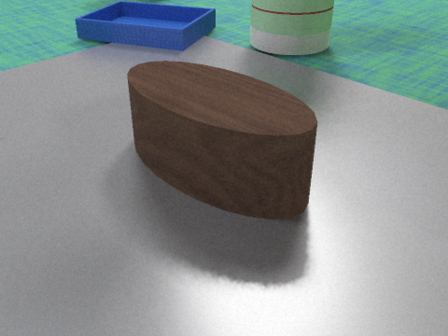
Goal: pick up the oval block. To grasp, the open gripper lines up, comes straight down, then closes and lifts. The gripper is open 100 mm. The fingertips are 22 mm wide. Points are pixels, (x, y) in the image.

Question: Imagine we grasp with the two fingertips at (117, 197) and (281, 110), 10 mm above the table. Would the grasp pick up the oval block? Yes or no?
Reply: Yes
